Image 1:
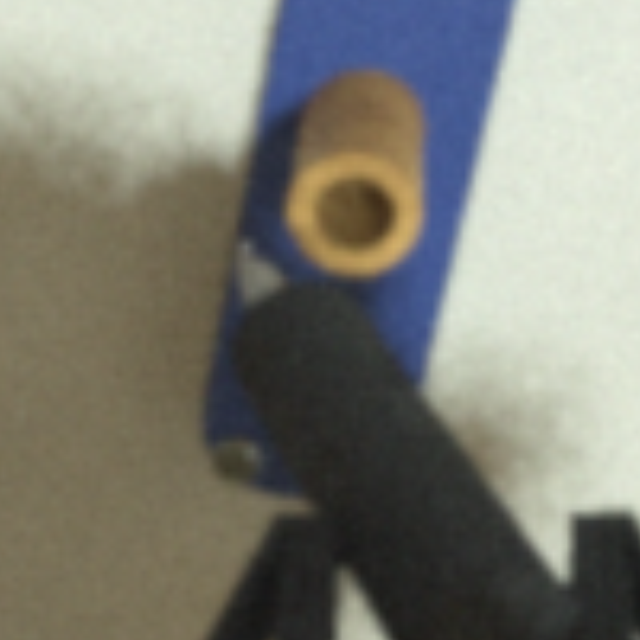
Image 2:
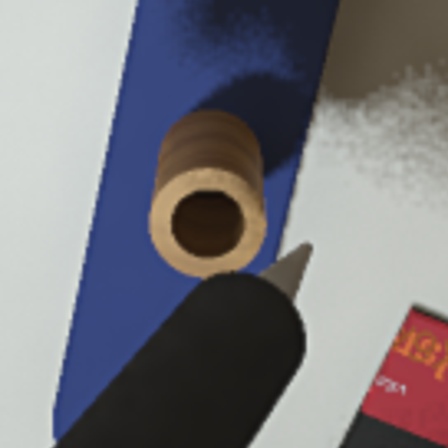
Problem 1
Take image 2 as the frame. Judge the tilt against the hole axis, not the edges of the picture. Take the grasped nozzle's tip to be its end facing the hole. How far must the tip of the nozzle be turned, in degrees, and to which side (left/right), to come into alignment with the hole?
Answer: 20 degrees, left
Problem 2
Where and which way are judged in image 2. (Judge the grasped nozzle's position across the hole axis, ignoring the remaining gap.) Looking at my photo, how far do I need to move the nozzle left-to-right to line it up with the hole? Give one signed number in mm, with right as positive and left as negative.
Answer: -11.6 mm
